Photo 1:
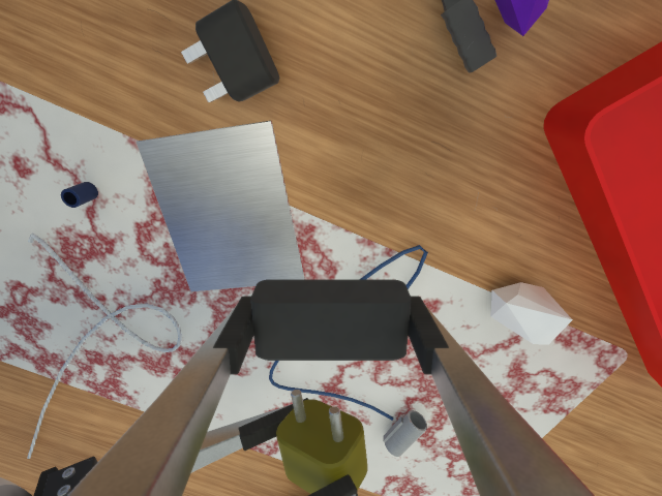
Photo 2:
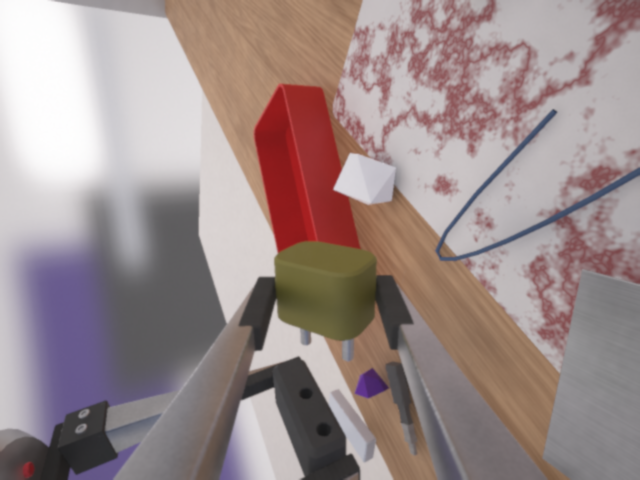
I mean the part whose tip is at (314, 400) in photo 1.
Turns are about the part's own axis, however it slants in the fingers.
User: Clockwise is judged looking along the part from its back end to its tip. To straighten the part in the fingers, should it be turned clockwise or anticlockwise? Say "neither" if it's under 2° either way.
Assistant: anticlockwise
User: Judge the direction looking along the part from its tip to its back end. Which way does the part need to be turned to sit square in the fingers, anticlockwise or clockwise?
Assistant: clockwise
